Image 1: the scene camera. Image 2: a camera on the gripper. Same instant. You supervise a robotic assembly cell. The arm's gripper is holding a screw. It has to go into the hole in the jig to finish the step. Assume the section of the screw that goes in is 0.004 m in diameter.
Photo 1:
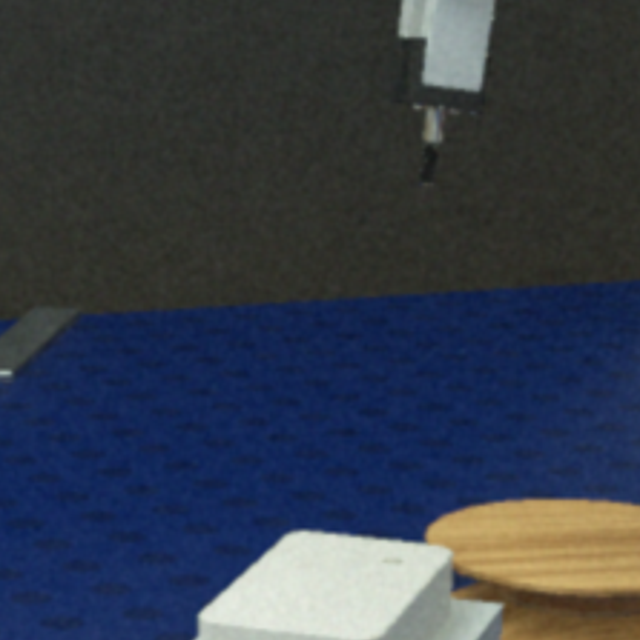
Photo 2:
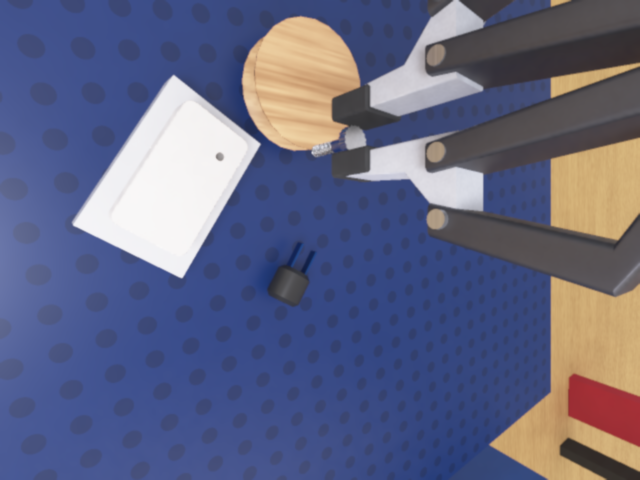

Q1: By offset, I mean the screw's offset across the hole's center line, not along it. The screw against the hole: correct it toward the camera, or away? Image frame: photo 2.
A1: toward the camera
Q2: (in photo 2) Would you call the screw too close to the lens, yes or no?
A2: No
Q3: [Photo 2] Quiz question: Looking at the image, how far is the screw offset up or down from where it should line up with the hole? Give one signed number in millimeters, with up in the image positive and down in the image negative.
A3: -5 mm
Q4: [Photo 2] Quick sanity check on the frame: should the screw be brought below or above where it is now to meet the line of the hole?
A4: Above
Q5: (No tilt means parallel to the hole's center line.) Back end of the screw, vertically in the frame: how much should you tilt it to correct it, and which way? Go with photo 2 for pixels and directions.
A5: 4°, down
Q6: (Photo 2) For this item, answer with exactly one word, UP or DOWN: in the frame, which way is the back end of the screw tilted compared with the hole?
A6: UP
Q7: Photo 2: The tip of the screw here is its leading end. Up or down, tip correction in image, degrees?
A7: Up 4°
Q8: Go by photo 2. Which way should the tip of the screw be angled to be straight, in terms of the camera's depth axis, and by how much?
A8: Away from the camera, 9°
